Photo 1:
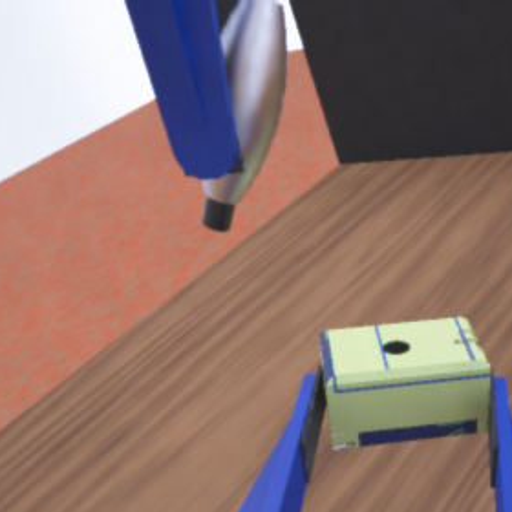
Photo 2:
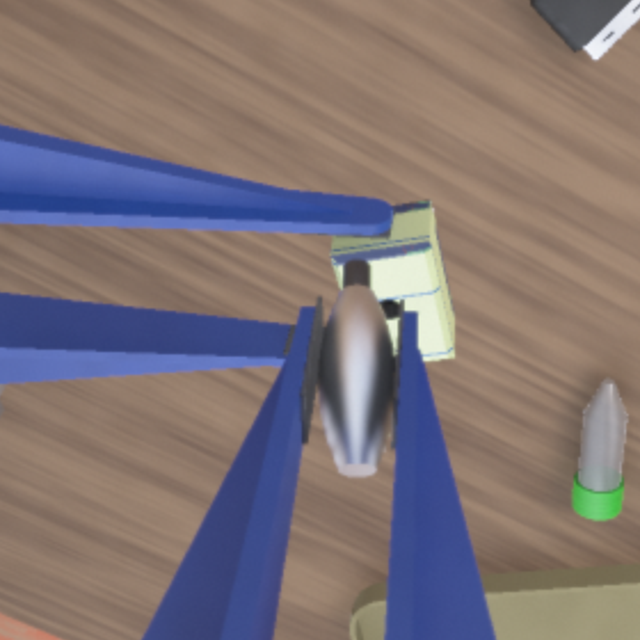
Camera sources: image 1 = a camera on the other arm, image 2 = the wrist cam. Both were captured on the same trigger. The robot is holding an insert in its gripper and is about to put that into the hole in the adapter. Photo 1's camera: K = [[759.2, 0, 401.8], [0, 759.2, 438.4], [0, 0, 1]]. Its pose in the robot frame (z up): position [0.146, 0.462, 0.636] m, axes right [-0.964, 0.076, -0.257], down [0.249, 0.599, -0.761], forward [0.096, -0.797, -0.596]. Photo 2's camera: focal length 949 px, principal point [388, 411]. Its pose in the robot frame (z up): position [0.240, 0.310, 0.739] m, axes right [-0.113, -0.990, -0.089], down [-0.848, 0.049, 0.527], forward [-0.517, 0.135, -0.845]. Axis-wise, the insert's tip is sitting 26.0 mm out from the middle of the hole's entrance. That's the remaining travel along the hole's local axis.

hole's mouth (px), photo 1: [396, 347]
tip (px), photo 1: [215, 225]
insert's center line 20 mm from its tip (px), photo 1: [241, 107]
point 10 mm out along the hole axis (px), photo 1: [394, 300]
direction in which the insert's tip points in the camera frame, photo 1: [-0.33, 0.78, 0.53]
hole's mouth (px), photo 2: [389, 309]
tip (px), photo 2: [357, 267]
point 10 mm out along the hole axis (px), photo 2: [386, 341]
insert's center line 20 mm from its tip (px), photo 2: [357, 375]
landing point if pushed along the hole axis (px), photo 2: [367, 182]
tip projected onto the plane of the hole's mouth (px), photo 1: [239, 357]
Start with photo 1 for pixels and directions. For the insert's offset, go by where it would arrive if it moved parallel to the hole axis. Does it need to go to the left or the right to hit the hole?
right
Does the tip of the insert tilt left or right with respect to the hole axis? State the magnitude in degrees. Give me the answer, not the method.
21° left
